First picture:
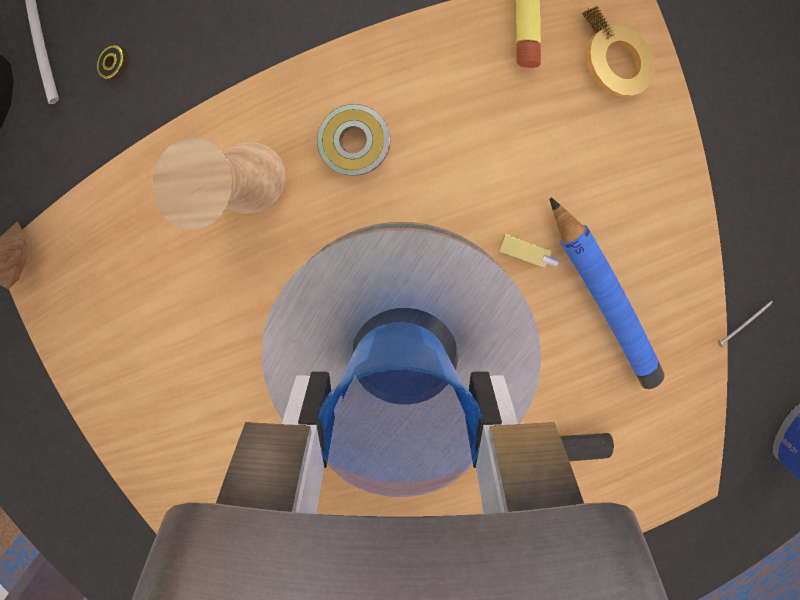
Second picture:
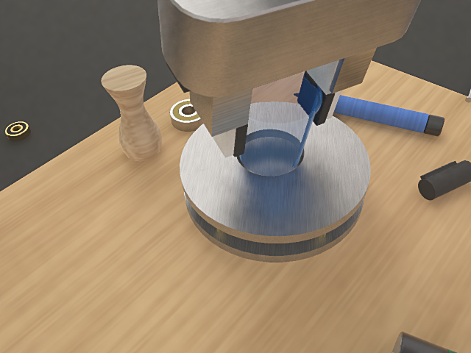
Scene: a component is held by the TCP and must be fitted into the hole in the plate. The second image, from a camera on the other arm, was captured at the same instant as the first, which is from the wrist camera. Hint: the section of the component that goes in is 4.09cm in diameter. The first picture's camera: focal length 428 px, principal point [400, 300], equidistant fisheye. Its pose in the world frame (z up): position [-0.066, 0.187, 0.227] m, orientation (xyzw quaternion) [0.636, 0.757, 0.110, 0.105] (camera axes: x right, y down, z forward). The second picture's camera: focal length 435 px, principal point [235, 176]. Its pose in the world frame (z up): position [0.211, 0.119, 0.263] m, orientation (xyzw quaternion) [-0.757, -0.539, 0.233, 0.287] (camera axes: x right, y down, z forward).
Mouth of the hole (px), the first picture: [404, 358]
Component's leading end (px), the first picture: [400, 365]
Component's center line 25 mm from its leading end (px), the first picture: [400, 397]
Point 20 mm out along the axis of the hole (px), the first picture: [403, 380]
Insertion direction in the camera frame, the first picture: [0.02, -0.30, 0.95]
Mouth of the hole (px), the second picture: [269, 151]
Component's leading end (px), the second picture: [269, 153]
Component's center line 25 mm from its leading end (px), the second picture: [271, 125]
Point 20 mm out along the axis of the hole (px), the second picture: [270, 128]
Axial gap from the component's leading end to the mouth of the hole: 1.2 mm
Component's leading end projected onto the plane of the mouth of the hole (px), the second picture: [269, 154]
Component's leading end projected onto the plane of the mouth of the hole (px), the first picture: [400, 364]
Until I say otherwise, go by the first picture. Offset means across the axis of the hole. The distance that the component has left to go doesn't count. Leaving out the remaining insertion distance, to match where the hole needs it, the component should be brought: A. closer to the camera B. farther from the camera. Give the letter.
A
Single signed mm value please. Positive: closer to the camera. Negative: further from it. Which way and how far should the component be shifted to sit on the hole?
2.8
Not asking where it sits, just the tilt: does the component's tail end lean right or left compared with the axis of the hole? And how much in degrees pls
1.2 degrees right
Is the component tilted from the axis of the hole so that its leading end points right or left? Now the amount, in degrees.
1.2 degrees left
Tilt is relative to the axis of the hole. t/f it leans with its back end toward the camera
false
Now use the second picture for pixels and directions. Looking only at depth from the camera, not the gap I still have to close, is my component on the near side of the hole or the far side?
It's on the near side.
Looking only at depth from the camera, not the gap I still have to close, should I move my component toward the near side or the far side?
Toward the far side.
